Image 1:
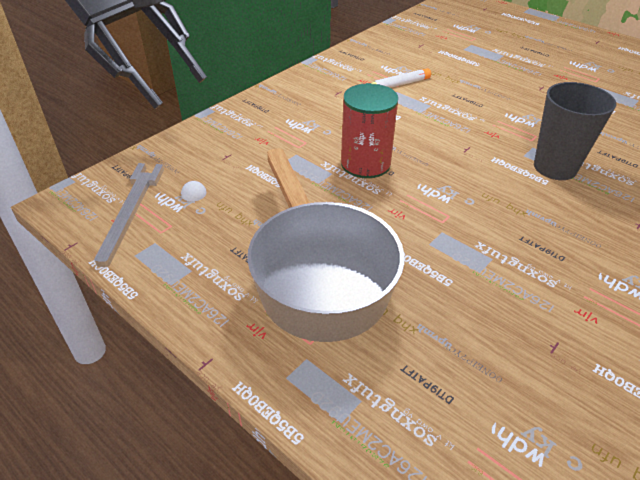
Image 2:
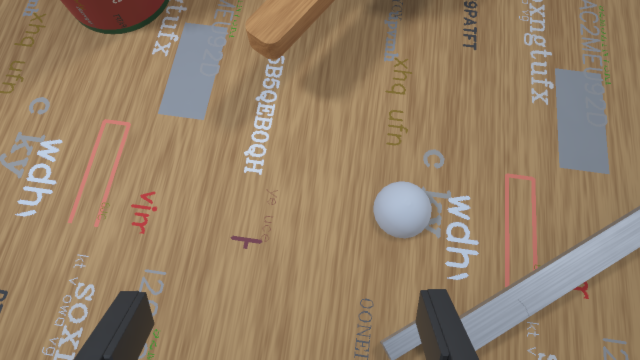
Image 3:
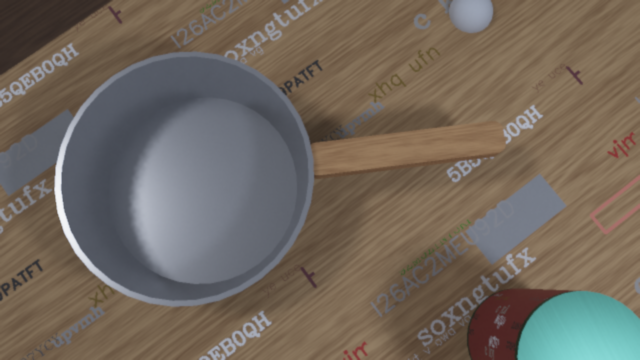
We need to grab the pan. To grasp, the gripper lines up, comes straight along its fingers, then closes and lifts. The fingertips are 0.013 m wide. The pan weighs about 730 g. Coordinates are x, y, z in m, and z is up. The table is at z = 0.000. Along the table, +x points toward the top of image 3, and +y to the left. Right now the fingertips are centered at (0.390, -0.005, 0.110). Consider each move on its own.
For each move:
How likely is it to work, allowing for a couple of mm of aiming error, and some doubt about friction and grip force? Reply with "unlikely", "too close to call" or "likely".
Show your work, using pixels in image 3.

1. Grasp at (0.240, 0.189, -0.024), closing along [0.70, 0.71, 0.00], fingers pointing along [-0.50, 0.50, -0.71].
Open fingertips: (294, 174) and (364, 243)
Their height above the table: -0.024 m
Way in: a finger hits the pan at (475, 146).
Answer: unlikely

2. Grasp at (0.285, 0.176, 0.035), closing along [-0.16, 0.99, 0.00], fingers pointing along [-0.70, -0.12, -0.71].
Open fingertips: (293, 143) and (402, 125)
Their height above the table: 0.035 m
Way in: a finger hits the pan at (276, 86).
Answer: unlikely
